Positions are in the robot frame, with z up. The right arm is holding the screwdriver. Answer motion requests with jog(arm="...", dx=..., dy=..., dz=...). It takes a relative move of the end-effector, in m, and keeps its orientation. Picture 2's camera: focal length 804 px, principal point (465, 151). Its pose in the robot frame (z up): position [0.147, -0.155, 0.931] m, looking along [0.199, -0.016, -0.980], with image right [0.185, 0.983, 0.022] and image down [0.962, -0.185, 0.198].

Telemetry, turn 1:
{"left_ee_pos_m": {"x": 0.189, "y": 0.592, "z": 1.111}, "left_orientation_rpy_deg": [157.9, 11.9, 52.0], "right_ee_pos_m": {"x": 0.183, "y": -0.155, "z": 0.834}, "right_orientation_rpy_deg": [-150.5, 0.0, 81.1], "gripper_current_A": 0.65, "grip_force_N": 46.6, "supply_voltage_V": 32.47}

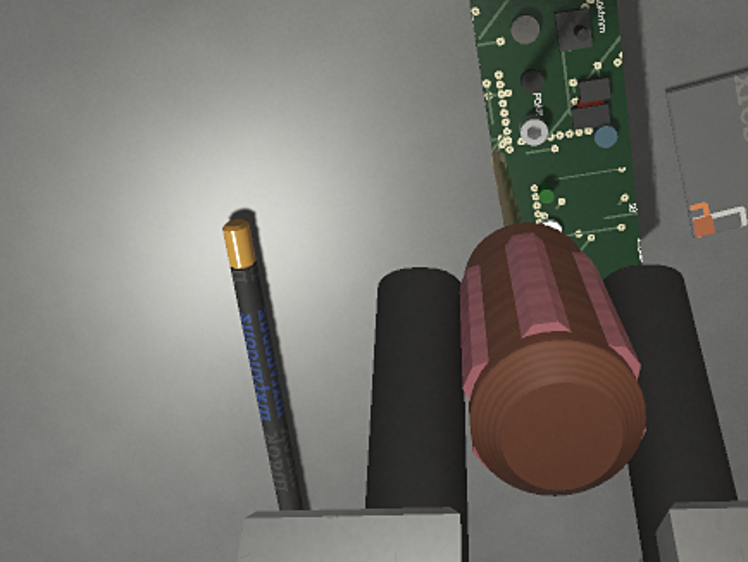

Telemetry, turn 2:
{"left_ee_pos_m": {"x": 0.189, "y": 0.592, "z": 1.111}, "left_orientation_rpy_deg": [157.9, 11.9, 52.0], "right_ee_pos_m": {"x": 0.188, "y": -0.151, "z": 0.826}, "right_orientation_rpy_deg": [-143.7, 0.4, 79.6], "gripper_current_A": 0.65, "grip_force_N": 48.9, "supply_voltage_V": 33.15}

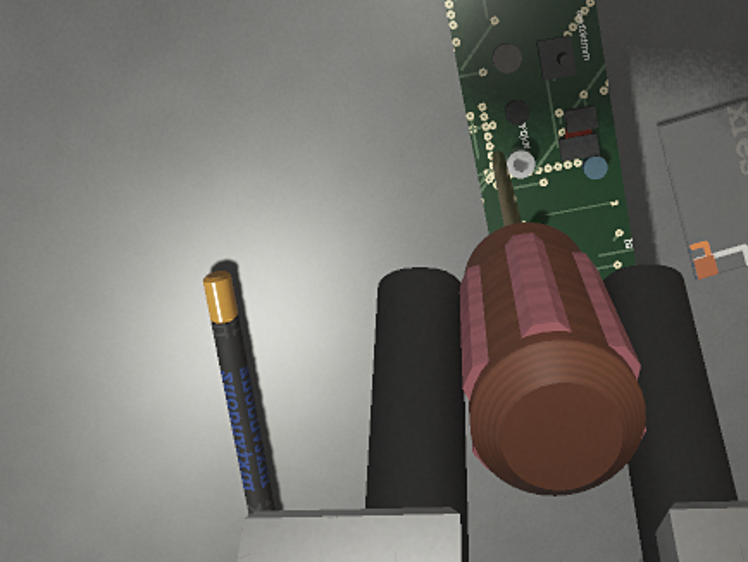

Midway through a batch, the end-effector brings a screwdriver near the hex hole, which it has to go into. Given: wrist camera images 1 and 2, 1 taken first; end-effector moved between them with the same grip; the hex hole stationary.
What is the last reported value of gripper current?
0.65 A

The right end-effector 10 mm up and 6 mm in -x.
jog(arm="right", dx=-0.006, dy=0.000, dz=0.010)
